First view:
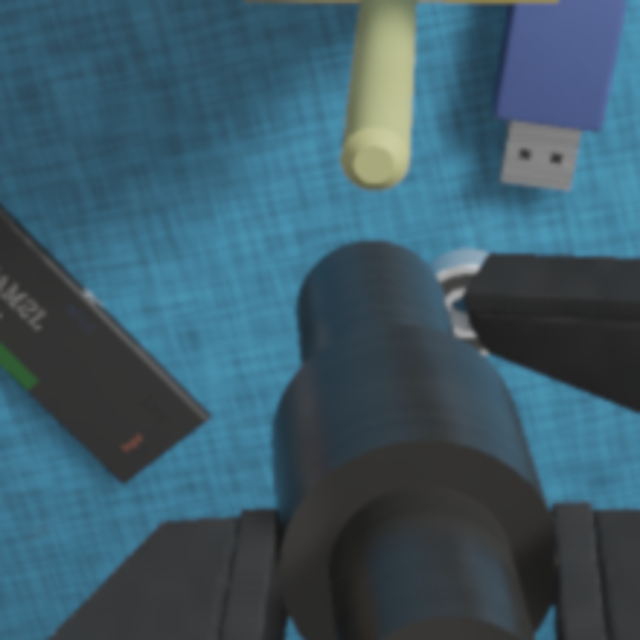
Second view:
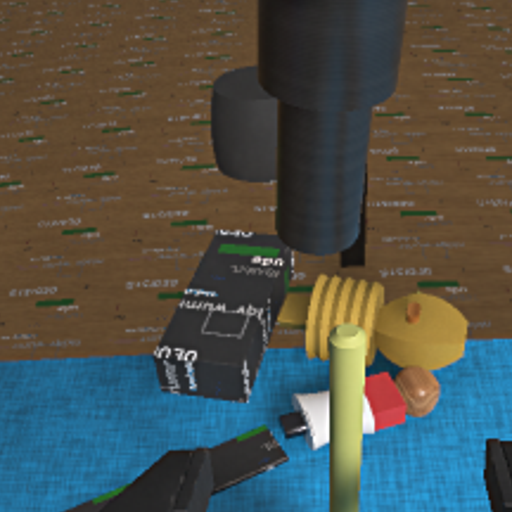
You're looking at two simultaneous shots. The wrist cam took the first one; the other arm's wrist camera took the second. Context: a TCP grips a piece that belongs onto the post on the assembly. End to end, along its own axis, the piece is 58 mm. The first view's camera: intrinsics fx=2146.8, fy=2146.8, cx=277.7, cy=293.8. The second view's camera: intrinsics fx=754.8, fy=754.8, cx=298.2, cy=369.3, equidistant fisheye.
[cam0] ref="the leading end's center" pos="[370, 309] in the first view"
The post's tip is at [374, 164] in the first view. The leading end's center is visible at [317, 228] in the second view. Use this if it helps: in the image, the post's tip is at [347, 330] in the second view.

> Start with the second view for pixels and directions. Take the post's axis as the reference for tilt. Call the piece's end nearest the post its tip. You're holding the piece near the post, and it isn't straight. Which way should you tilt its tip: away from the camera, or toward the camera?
toward
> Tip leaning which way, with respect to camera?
Away from the camera.
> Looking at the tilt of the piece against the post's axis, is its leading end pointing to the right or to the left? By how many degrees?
left, 4°
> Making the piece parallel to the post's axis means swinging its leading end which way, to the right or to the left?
right
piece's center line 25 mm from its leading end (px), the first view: [396, 443]
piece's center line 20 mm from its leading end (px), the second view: [325, 106]
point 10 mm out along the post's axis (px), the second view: [348, 279]
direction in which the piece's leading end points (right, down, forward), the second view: [-0.03, 0.62, 0.78]
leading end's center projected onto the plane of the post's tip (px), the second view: [319, 328]
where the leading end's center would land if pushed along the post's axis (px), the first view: [377, 212]
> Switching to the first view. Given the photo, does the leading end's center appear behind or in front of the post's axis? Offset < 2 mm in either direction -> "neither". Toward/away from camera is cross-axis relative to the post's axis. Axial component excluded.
behind
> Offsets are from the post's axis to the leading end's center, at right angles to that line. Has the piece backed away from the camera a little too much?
Yes
